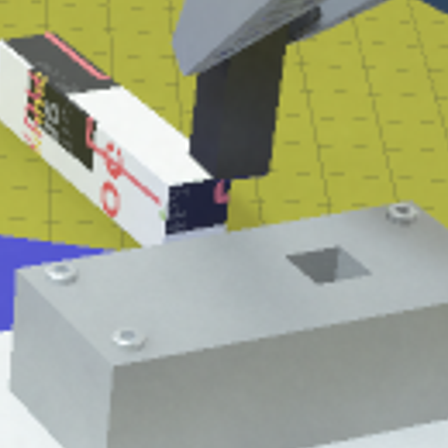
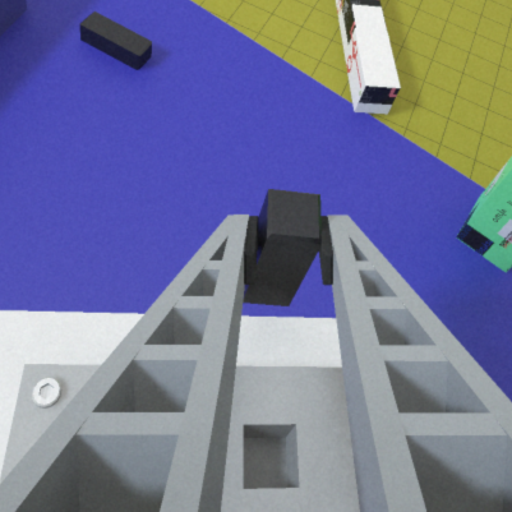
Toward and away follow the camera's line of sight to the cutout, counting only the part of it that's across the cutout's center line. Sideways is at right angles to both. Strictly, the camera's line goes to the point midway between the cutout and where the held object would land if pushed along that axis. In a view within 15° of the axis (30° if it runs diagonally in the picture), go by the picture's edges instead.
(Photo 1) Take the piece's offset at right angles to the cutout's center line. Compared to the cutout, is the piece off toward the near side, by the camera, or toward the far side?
Toward the far side, 28.2 mm.
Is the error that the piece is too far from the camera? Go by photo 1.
Yes
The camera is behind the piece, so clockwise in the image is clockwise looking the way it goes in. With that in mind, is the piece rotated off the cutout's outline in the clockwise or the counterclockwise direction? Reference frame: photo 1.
It's rotated off in the clockwise direction.
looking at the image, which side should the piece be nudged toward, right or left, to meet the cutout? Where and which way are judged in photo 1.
right
